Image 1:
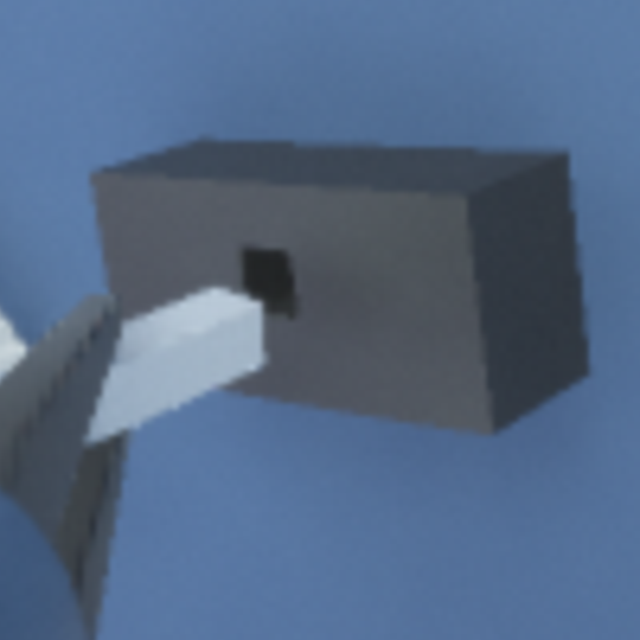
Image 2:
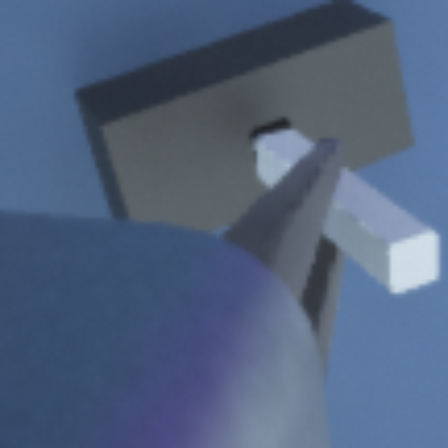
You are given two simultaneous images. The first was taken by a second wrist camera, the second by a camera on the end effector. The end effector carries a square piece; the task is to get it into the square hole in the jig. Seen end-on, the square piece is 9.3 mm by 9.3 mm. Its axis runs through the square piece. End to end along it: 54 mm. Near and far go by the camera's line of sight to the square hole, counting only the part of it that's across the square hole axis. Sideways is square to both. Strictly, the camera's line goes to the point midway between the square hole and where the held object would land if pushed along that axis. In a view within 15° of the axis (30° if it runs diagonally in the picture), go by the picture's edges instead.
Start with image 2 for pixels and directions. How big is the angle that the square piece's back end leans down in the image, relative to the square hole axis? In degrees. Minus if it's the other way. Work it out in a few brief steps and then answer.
Leading end at (277, 153)
50 mm back along its center line: (401, 252)
If it were straight, that would be at (401, 252)
The difference has a component of 0.0 px down in the image
At about 5.87 px/mm, that's 0.0 / 5.87 = 0.0 mm
Its back end leans asin(0.0 / 50) = 0° that way
So: 0
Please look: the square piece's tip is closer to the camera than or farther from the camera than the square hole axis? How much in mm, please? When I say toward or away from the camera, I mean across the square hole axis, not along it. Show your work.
Image 2: leading end at (277, 153), square hole at (274, 143)
Image 1: leading end at (237, 327), square hole at (267, 283)
Let g be the gap along the axis, d the offset away from image 2's camera, and s the offset downward in image 2
s ≈ 1.3 mm
In image 2 it looks 1.8 mm out along the axis: 0.52 g + 0.85 d = 1.8
In image 1 it looks 5.9 mm out along the axis: 0.72 g + 0.15 d - 0.67 s = 5.9
Solving: g = 10.3 mm, d = -4.2 mm
So: closer, 4.2 mm
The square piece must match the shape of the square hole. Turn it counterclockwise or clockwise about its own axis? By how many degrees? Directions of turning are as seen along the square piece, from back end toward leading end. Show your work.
Across its leading end, its midline runs from (256, 158) to (297, 149)
Matched to the square hole, that would run from (257, 161) to (297, 146)
So it's rolled about 9° clockwise
So: counterclockwise, 9°
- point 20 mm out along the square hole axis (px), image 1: (164, 326)
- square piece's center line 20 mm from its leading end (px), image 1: (127, 374)
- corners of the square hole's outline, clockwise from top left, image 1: (237, 247), (288, 252), (298, 320), (246, 313)
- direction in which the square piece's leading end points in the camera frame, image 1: [0.56, -0.15, 0.82]
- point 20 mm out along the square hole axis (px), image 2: (314, 176)
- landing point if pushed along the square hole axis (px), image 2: (257, 137)
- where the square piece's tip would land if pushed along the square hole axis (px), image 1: (288, 305)
